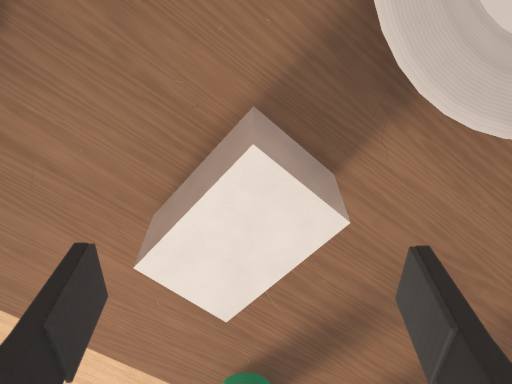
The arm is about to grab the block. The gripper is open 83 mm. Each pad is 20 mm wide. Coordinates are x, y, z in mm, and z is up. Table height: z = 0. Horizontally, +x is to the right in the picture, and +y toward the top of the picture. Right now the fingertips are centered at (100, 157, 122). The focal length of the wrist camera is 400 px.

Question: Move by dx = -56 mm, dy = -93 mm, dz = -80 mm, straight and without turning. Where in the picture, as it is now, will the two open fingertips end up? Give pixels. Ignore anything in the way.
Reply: (83, 296) and (229, 297)

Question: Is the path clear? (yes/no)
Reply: no

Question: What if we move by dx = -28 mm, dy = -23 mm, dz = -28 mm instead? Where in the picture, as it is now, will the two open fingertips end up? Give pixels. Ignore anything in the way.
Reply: (63, 264) and (288, 266)

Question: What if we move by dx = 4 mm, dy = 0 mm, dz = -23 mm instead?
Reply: (136, 221) and (390, 224)
